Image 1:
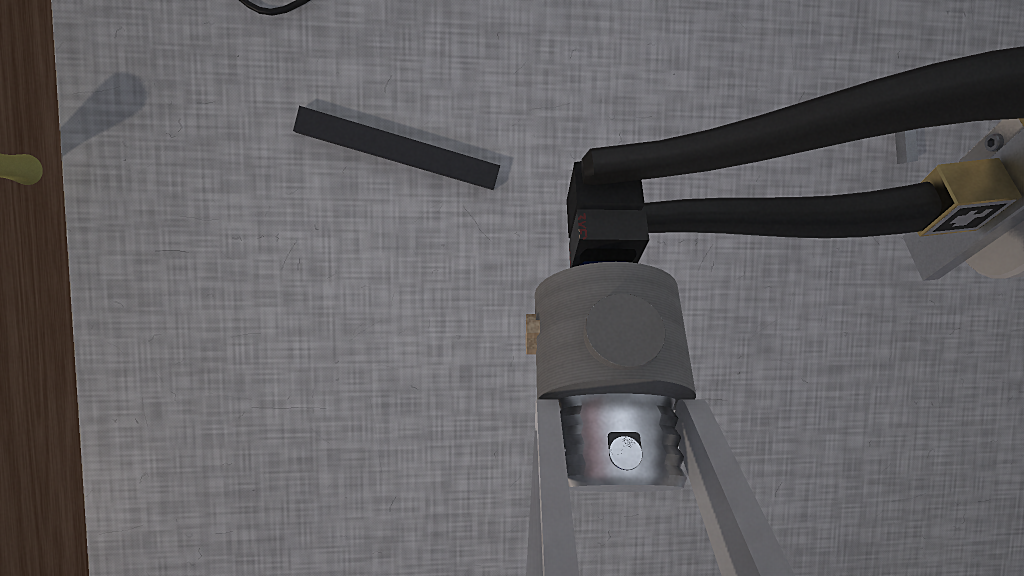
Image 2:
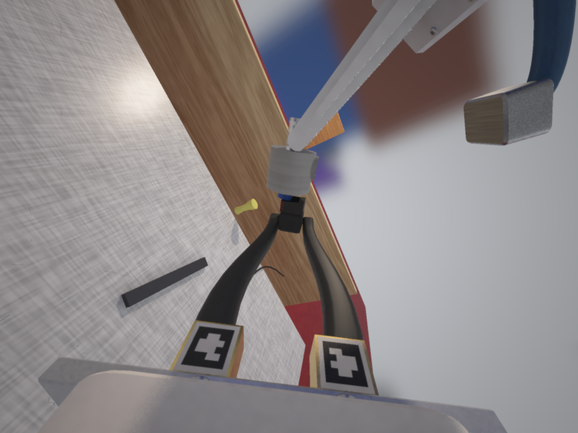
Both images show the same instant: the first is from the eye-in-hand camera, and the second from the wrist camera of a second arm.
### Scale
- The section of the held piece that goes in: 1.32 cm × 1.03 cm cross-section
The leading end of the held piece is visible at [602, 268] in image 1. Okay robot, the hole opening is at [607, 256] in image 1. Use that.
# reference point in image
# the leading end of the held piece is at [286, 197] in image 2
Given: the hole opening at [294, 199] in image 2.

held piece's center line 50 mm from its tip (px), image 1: [622, 477]
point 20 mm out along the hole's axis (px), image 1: [614, 334]
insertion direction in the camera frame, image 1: [0.00, -0.90, 0.43]
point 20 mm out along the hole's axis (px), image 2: [297, 171]
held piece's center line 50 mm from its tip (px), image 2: [298, 123]
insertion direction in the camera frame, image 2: [-0.11, 0.92, 0.38]
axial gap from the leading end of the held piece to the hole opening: 0 mm
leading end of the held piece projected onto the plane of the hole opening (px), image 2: [286, 197]
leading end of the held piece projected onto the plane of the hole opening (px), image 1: [602, 267]
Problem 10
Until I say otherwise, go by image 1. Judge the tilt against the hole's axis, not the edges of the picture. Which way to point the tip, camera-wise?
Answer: Toward the camera.
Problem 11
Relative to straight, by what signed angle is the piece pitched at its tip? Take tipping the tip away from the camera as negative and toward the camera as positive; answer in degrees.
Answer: -3°
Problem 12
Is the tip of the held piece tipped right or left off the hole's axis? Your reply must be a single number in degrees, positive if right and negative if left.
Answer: -1
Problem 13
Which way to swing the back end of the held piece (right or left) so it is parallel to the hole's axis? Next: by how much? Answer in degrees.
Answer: left, 1°
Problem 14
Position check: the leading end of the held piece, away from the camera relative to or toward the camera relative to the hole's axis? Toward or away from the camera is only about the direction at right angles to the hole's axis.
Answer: away
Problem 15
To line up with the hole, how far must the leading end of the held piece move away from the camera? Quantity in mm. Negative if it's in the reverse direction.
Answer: -5
